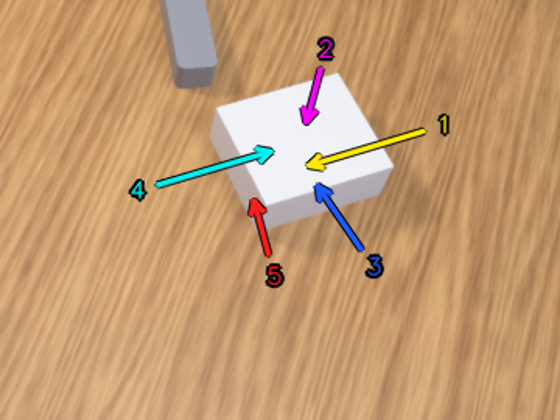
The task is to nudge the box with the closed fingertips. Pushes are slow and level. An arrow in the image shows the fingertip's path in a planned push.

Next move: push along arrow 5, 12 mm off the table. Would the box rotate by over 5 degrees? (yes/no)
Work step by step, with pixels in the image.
The push goes from (268, 254) to (254, 200).
In the image, it goes mostly up.
The center of mass is at (298, 151).
The push's line passes left of the center of mass.
Pushing up, left of the center of mass, turns it clockwise.
Answer: yes
